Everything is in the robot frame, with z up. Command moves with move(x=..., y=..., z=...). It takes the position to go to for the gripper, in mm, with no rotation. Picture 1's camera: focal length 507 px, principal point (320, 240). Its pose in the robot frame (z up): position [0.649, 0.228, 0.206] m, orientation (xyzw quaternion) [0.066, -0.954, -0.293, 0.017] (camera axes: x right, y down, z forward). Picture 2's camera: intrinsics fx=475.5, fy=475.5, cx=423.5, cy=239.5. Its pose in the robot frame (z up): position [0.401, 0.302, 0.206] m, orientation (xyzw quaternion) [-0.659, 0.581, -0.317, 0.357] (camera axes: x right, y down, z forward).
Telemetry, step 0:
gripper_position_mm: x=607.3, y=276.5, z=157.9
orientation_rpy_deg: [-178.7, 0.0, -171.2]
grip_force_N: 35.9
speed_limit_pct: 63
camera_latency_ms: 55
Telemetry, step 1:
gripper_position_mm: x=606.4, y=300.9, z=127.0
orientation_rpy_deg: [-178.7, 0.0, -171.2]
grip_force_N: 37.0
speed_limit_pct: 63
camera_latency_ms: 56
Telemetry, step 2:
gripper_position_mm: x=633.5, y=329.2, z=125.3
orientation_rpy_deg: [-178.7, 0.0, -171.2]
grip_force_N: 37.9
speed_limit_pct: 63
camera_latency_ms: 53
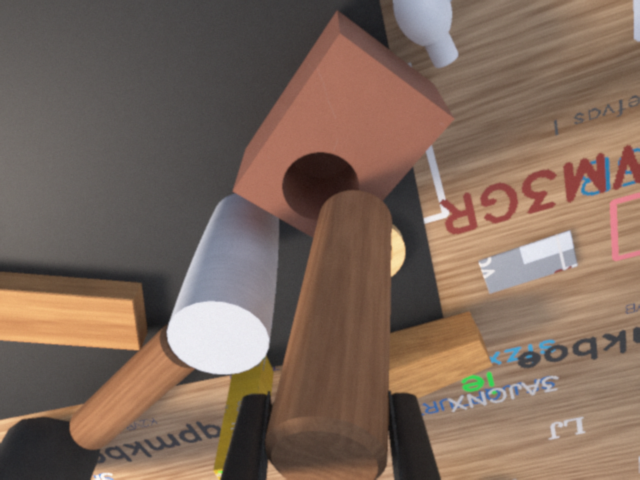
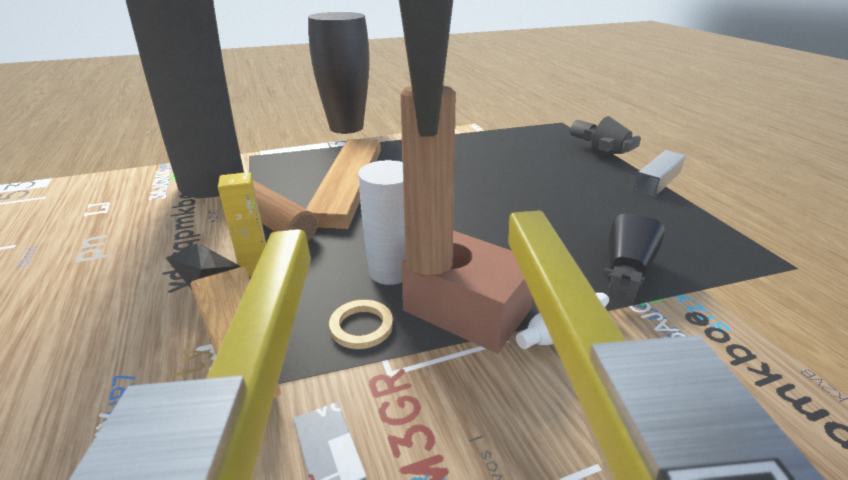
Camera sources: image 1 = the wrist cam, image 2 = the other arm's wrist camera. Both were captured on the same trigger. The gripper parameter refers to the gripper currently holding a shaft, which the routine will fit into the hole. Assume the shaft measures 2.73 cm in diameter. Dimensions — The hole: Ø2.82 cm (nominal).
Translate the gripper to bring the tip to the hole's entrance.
move(x=648.2, y=318.5, z=123.8)

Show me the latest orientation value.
[-178.7, 0.0, -171.2]

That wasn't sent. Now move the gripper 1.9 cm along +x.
move(x=652.5, y=329.2, z=125.3)

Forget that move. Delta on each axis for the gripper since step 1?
x=27.1, y=28.3, z=-1.7
